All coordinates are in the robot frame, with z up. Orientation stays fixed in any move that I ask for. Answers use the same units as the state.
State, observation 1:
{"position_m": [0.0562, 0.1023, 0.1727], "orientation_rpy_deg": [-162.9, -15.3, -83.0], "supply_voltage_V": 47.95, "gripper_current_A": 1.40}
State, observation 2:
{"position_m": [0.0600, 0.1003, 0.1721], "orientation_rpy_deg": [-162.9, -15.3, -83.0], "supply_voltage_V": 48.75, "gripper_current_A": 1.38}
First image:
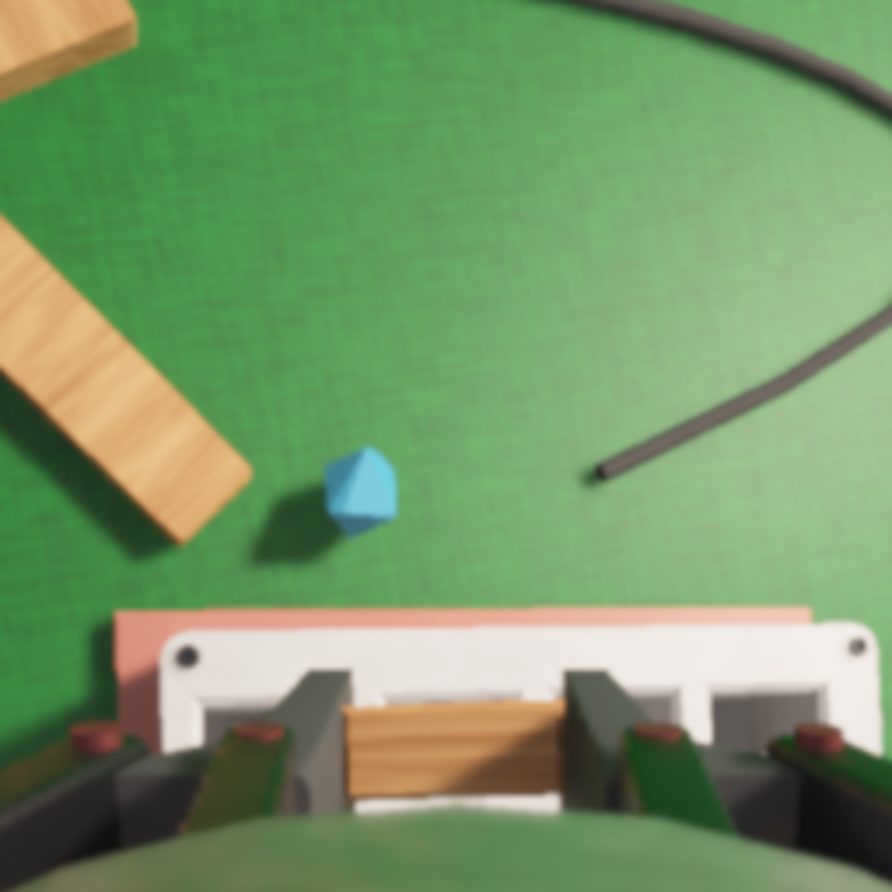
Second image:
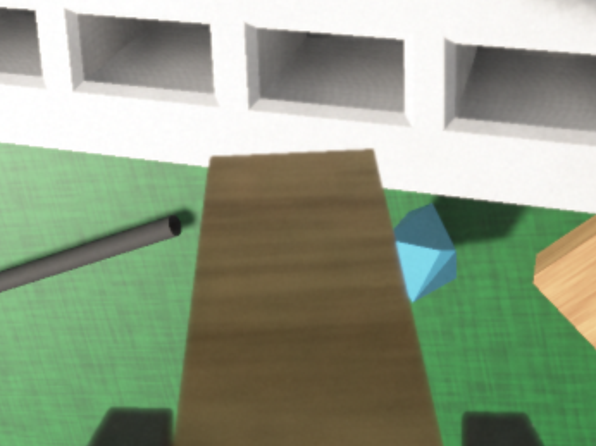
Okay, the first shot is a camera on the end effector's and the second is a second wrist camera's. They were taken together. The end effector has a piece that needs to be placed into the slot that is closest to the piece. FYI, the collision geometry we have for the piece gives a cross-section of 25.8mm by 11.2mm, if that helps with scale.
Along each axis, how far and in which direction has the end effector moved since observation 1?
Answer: [0.0038, -0.0020, -0.0006]
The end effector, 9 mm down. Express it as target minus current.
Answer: [0.0000, 0.0000, -0.0090]
